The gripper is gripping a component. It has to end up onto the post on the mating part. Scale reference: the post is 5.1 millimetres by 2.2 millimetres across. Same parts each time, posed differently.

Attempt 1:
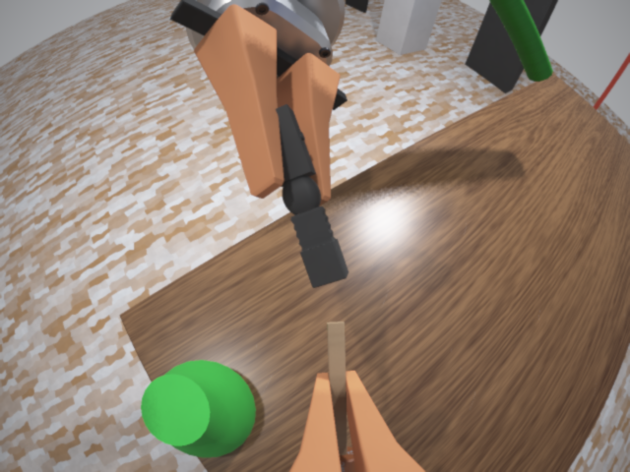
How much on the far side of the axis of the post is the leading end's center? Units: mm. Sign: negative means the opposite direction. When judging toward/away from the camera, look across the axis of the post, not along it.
-1.0

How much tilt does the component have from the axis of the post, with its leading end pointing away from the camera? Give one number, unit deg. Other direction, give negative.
6

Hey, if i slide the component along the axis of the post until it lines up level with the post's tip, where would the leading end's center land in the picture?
(333, 323)

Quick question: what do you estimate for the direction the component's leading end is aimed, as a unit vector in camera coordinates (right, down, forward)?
[0.33, 0.94, 0.02]

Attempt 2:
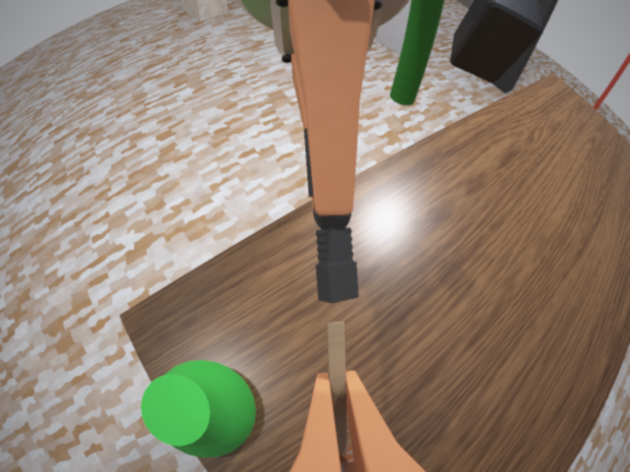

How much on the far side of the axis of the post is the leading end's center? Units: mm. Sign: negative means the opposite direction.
2.3

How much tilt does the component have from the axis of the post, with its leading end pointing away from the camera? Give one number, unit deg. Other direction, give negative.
4

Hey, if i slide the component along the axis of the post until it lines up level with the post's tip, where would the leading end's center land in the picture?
(339, 321)

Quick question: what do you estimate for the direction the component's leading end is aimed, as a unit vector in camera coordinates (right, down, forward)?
[0.07, 1.00, 0.00]

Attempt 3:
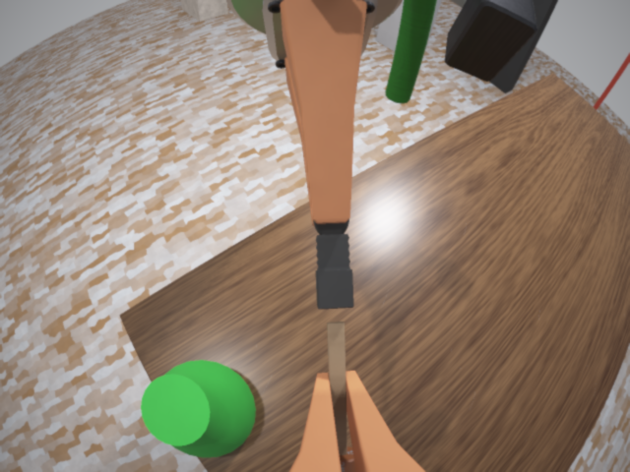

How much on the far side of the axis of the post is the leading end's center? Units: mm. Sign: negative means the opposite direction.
0.0

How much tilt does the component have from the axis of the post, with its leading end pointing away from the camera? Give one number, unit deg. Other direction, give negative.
0

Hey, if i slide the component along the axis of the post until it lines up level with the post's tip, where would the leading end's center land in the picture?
(335, 322)

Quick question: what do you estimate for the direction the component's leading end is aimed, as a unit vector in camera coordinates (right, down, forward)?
[0.04, 1.00, -0.07]

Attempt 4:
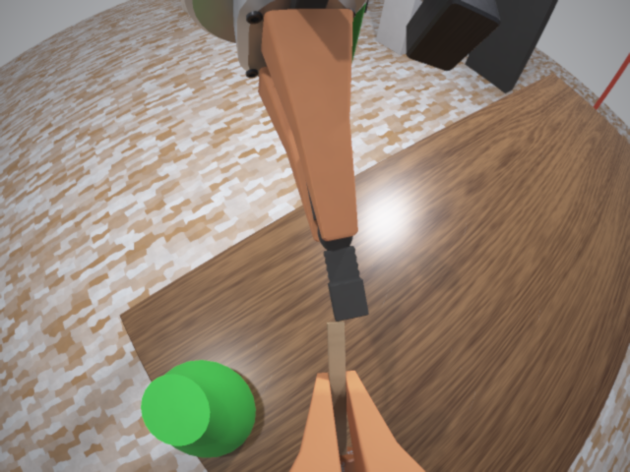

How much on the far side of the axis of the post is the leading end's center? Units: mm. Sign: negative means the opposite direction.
4.4

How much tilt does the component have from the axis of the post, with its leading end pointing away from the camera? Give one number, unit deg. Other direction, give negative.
5

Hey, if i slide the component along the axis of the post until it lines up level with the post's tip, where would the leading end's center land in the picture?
(351, 319)

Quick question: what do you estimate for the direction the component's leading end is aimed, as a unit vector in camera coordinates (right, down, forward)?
[0.19, 0.98, 0.00]
